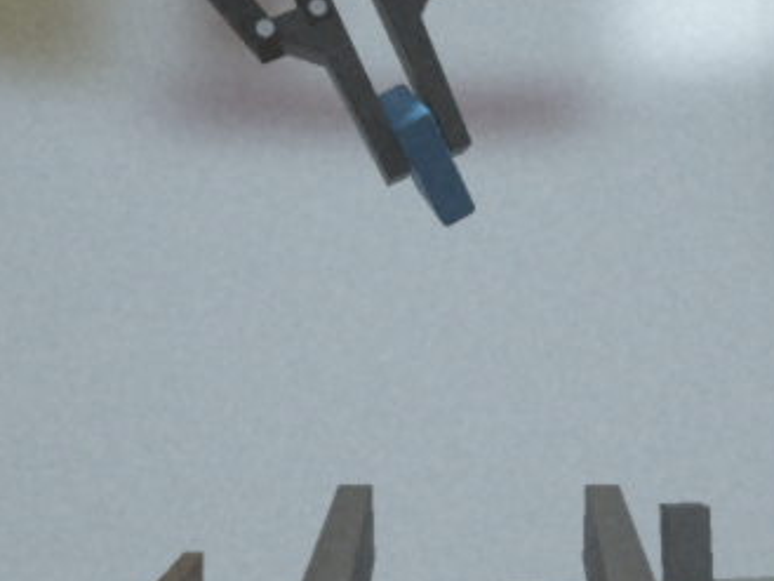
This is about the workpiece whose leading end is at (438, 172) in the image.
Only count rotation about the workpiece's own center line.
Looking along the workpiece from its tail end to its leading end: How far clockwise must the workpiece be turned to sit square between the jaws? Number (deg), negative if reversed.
-6

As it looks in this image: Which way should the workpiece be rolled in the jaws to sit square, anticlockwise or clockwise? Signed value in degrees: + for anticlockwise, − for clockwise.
-6

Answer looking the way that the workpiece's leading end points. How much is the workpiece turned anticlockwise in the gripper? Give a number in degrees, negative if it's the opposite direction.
-6

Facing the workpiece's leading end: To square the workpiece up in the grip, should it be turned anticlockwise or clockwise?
Clockwise
